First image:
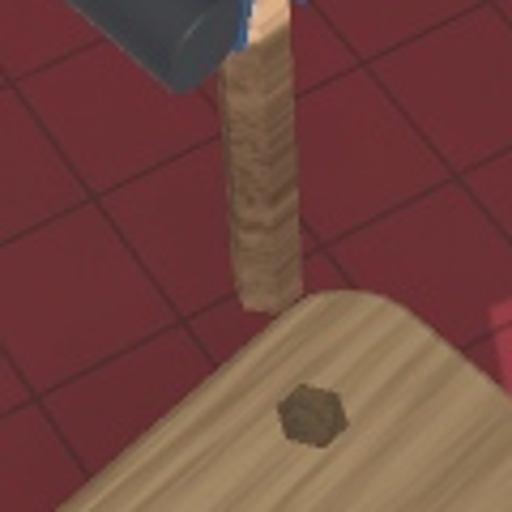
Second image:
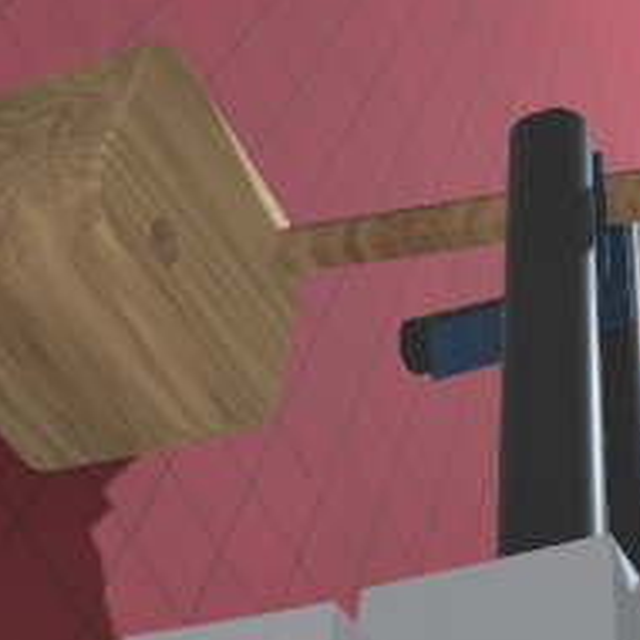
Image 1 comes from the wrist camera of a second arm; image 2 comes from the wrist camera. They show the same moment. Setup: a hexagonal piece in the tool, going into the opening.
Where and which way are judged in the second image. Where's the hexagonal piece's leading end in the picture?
[285, 250]

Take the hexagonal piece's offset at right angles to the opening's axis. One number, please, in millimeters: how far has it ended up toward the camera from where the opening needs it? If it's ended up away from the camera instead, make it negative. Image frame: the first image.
-2.0 mm

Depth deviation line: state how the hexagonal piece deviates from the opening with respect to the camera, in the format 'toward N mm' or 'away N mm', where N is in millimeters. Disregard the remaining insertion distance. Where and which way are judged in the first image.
away 2.0 mm

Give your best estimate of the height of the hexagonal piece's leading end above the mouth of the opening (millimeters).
21.4 mm

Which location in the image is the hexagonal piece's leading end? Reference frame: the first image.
[268, 287]

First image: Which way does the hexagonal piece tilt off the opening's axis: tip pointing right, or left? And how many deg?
Right, 8°

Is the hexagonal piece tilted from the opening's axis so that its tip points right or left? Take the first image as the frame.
Right

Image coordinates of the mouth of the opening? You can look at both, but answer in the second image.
[164, 241]

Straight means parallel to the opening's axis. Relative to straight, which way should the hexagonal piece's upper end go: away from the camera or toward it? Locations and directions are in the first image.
Its upper end should go toward the camera.

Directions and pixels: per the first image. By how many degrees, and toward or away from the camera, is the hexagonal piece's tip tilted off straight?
6 degrees, toward the camera.

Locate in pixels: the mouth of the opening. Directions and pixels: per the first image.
[312, 416]

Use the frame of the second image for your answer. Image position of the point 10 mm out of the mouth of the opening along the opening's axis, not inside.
[219, 226]

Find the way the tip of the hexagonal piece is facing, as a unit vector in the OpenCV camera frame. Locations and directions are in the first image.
[0.10, 0.64, 0.76]

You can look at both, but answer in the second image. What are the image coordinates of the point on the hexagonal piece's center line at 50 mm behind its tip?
[605, 200]

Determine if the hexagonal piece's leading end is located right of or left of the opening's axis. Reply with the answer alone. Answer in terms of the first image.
Left

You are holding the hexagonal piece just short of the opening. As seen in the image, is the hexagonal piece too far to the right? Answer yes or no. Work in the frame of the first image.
No

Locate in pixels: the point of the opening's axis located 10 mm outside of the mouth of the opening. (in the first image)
[322, 372]

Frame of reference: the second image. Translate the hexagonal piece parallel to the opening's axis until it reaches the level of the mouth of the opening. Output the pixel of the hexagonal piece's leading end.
[162, 283]

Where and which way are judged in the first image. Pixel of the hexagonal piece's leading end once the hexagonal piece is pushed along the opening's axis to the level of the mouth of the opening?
[251, 387]

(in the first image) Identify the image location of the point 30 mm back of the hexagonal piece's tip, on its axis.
[255, 86]

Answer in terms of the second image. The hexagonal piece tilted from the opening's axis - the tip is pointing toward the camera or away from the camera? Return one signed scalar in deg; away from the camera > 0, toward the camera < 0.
8

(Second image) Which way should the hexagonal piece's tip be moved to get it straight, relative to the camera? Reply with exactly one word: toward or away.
toward
